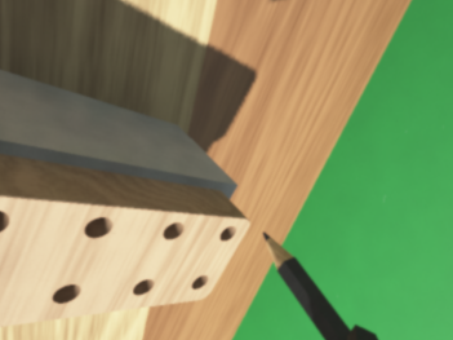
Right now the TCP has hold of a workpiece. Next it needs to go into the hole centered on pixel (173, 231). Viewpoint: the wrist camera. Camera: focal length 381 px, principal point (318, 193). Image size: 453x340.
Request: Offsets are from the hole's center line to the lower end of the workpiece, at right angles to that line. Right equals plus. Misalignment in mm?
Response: 28.1 mm
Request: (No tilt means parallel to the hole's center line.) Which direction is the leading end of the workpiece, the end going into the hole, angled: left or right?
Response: right
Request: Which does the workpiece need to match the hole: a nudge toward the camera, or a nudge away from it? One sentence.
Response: It needs a nudge away from the camera.
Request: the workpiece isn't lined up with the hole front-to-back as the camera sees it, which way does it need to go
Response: back, away from the camera
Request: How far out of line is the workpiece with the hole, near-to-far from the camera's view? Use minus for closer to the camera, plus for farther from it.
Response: -10.3 mm
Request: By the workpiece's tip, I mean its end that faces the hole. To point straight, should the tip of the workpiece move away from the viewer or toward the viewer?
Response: toward
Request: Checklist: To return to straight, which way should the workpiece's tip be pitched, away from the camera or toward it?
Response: The tip should be pitched 2° toward the camera.
